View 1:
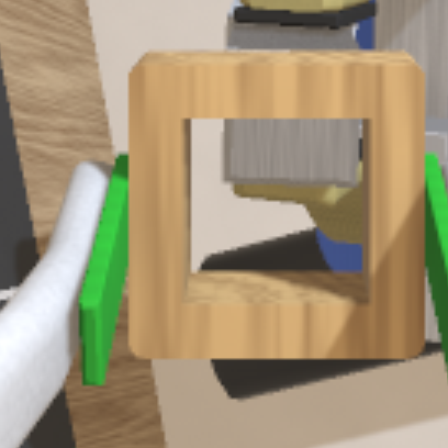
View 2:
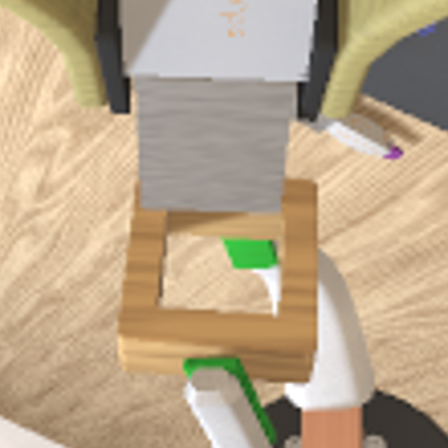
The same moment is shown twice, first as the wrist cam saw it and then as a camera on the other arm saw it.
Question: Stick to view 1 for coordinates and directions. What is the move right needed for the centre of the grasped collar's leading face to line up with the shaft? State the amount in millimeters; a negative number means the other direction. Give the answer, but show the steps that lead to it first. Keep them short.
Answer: Leading end at (276, 186), shaft at (291, 119)
Gap along the axis ≈ 27.9 mm
Pushed straight on, it lands at (276, 135)
Its miss has a component of 15.2 px left
Scale that way ≈ 8.04 px/mm
Offset = 15.2 / 8.04 = 1.9 mm
So: +1.9

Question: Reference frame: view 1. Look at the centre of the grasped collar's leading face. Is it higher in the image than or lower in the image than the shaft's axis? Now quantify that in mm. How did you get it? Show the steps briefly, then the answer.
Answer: Leading end at (276, 186), shaft at (291, 119)
Gap along the axis ≈ 27.9 mm
Pushed straight on, it lands at (276, 135)
Its miss has a component of 15.7 px down in the image
Scale that way ≈ 7.99 px/mm
Offset = 15.7 / 7.99 = 2.0 mm
So: Lower, 2.0 mm
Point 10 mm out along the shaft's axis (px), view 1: (292, 134)
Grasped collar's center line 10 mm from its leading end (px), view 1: (276, 210)
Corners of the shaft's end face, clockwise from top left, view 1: (234, 58), (353, 62), (349, 180), (230, 176)
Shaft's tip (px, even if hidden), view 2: (212, 157)
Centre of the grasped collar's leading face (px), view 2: (222, 254)
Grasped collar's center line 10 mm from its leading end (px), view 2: (220, 286)
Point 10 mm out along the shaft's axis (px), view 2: (210, 199)
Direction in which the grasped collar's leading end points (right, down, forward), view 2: [0.01, -0.69, -0.72]
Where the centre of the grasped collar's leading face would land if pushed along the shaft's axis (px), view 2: (228, 146)

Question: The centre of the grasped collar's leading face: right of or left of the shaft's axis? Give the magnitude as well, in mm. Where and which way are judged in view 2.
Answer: Right, 2.0 mm

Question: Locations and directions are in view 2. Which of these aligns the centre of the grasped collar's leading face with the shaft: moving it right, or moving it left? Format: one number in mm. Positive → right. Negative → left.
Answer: -2.0
